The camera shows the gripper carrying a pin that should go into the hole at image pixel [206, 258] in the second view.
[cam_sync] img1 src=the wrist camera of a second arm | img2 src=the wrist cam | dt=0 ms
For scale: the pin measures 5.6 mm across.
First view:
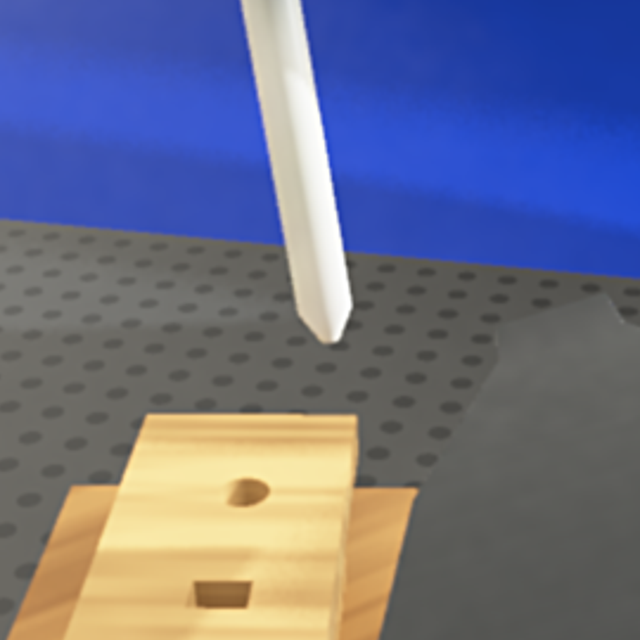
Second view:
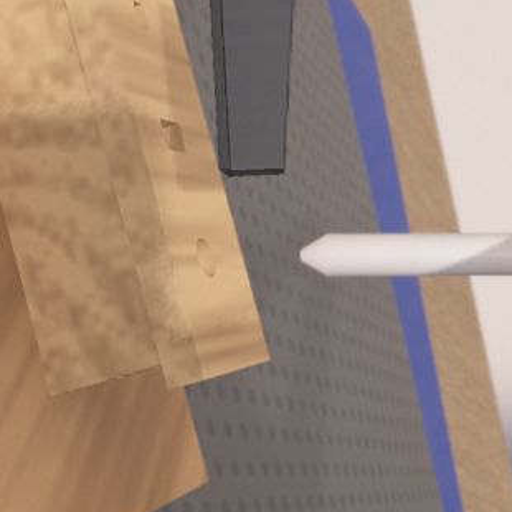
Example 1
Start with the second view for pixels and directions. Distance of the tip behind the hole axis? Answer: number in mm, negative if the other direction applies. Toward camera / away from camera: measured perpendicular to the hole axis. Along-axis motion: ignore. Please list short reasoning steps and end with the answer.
The second view: tip at (301, 255), hole at (206, 258)
The first view: tip at (330, 340), hole at (244, 492)
Let g be the gap along the axis, d the offset away from the second view's camera, and s the offset downward in the second view
s ≈ 3.3 mm
In the second view it looks 11.7 mm out along the axis: 0.93 g + 0.37 d = 11.7
In the first view it looks 10.8 mm across the axis (right is positive): -0.99 d + 0.11 s = 10.8
Solving: g = 16.8 mm, d = -10.5 mm
Answer: -10.5

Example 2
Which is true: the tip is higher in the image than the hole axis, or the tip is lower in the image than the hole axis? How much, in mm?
3.3 mm lower

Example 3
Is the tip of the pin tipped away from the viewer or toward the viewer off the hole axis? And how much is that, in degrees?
7° toward

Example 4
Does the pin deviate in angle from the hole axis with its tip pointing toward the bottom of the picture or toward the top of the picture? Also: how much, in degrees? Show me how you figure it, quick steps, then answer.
Tip at (301, 255)
20 mm back along its center line: (455, 254)
If it were straight, that would be at (447, 212)
The difference has a component of 43.6 px toward the bottom of the picture
At about 7.77 px/mm, that's 43.6 / 7.77 = 5.6 mm
Its back end leans asin(5.6 / 20) = 16° that way, so its tip points toward the top of the picture
Answer: 16° up
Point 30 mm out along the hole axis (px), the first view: (217, 243)
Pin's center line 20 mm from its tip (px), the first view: (296, 149)
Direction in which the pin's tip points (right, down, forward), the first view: [0.16, 0.93, 0.34]
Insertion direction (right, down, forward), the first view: [0.02, 0.80, 0.60]
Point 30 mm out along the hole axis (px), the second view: (404, 198)
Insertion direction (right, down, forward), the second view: [-0.95, 0.28, 0.15]
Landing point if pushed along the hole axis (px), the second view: (184, 290)
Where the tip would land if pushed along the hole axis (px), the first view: (337, 471)
